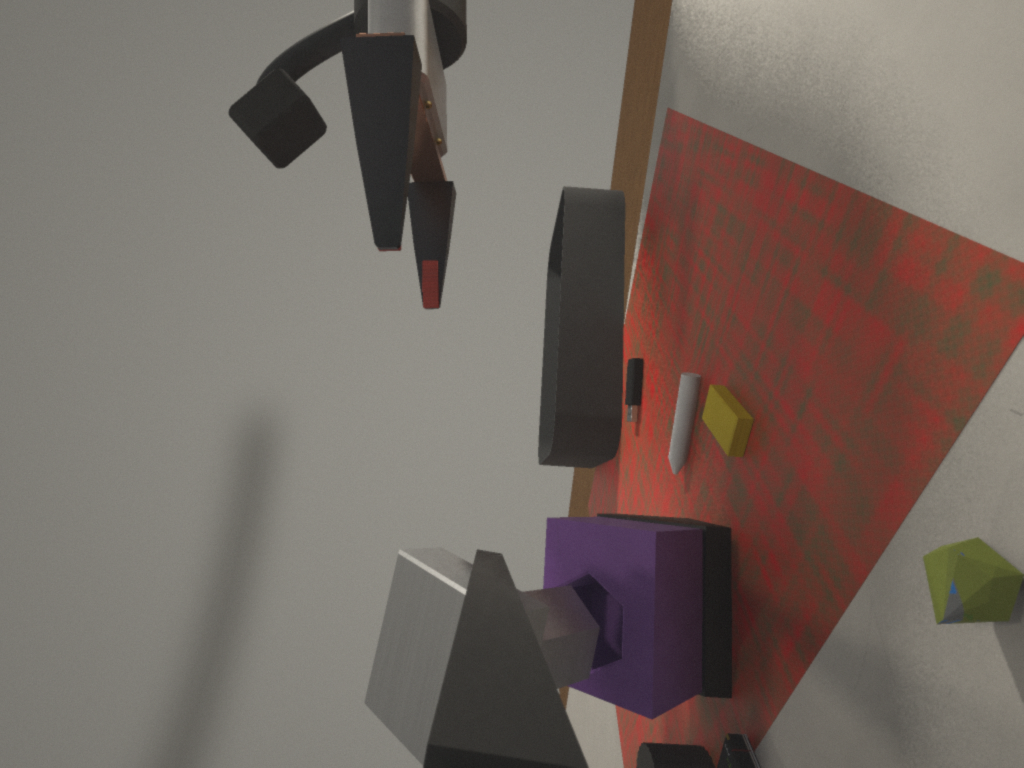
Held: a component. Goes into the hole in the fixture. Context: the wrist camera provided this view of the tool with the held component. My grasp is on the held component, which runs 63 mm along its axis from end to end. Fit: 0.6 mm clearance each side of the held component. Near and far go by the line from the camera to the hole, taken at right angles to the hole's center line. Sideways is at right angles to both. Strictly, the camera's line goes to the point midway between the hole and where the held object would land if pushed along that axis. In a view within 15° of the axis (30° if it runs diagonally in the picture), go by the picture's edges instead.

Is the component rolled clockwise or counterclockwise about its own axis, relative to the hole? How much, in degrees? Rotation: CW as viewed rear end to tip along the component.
Clockwise, 11°
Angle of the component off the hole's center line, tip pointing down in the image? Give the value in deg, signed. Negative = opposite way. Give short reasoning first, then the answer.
Tip at (560, 633)
50 mm back along its center line: (459, 656)
If it were straight, that would be at (459, 659)
The difference has a component of 3.1 px up in the image
At about 3.64 px/mm, that's 3.1 / 3.64 = 0.9 mm
Its rear end leans asin(0.9 / 50) = 1° that way, so its tip points down in the image
Final answer: 1
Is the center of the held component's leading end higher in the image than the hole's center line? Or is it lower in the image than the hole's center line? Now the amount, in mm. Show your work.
Tip at (560, 633), hole at (585, 622)
Gap along the axis ≈ 15.8 mm
Pushed straight in, it lands at (585, 626)
Its miss has a component of 3.7 px down in the image
Scale that way ≈ 2.82 px/mm
Offset = 3.7 / 2.82 = 1.3 mm
Final answer: Lower, 1.3 mm
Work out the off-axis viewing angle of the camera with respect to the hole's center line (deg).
37°
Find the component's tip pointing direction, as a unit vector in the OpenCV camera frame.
[0.68, 0.19, 0.71]
